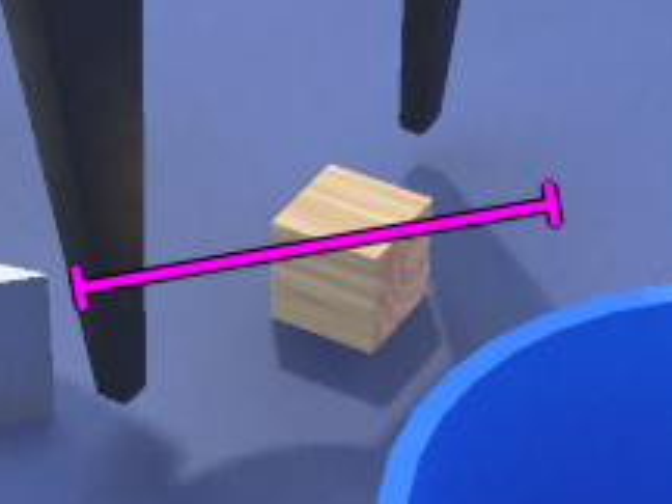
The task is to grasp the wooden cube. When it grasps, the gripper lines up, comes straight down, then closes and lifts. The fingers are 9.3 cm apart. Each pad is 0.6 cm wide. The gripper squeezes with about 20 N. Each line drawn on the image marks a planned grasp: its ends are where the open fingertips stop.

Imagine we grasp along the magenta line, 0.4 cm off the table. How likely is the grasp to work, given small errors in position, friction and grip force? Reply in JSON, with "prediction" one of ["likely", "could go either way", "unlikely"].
{"prediction": "unlikely"}
